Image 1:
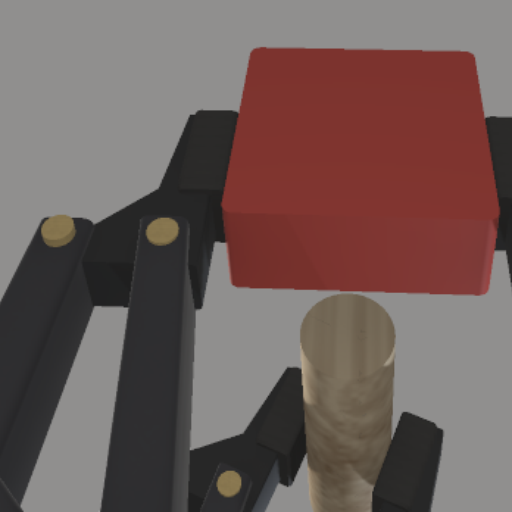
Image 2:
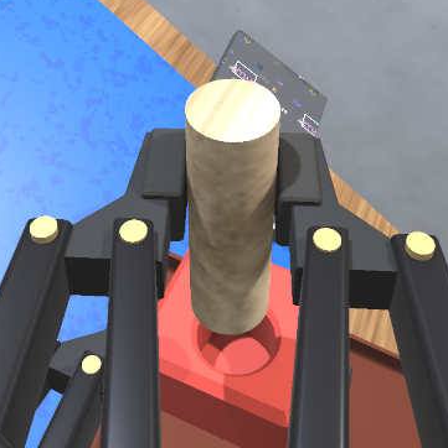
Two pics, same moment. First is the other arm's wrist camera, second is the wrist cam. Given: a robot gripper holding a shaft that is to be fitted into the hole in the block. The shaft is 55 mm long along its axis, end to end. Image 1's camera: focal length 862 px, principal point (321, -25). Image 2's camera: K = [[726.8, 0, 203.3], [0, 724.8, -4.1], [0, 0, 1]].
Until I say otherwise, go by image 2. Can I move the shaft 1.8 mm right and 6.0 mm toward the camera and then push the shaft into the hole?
No. That move goes the wrong way. Shift the shaft 1.8 mm right and 6.0 mm away from the camera. Then guide it straight in.
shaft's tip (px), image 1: (347, 334)
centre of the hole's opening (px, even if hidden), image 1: (351, 223)
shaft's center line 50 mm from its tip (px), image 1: (349, 479)
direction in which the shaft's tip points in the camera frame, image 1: [-0.02, -0.84, -0.54]
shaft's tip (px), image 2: (229, 298)
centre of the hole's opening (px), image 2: (236, 332)
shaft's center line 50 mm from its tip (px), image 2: (232, 128)
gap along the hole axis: 21.8 mm
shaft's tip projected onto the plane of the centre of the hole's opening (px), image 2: (227, 355)
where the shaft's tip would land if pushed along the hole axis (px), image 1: (347, 253)

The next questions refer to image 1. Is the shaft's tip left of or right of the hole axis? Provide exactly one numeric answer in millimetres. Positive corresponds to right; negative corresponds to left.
-0.5
